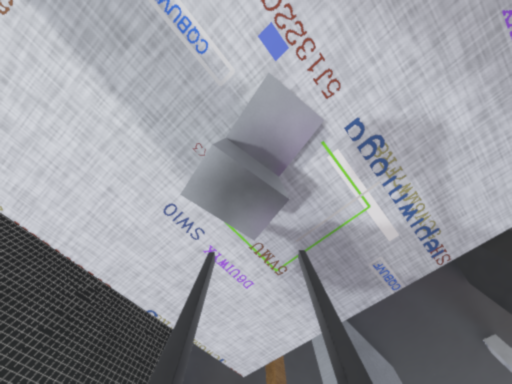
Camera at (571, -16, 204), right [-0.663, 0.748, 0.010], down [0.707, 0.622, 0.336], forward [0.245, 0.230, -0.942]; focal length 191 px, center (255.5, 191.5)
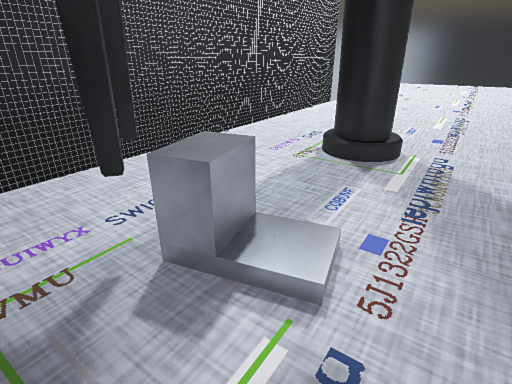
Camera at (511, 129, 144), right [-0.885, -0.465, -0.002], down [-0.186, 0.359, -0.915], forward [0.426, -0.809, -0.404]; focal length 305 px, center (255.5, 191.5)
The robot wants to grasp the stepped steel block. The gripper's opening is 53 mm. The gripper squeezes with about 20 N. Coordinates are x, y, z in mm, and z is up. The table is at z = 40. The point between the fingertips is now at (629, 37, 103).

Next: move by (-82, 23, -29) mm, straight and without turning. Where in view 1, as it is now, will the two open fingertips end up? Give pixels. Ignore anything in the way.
(319, 174) and (394, 172)

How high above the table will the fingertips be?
33 mm

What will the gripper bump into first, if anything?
The stepped steel block
